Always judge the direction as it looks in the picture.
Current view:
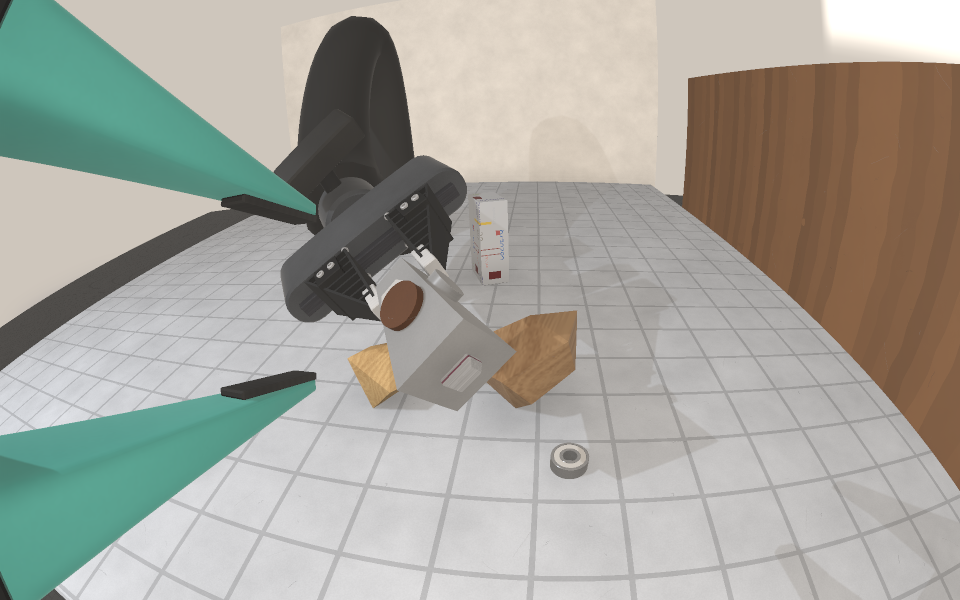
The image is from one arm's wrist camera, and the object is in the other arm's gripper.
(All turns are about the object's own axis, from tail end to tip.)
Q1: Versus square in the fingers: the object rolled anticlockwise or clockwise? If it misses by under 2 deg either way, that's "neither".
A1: Anticlockwise

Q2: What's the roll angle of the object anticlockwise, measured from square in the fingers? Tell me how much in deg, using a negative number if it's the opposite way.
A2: 14
